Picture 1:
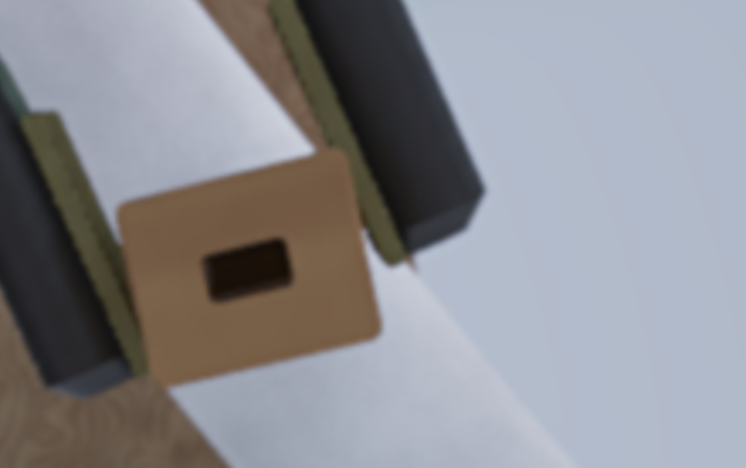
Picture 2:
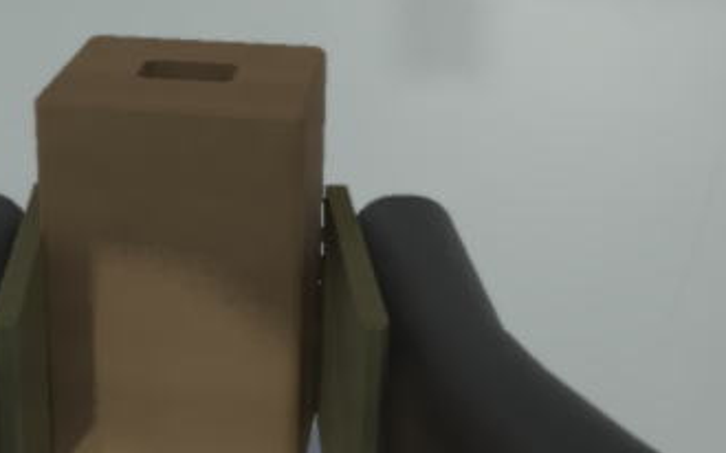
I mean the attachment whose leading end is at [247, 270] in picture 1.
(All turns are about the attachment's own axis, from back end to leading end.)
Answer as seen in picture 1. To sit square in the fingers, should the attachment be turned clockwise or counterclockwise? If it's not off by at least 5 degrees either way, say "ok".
counterclockwise
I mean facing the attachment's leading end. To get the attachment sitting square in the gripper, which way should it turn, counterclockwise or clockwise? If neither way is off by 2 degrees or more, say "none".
counterclockwise
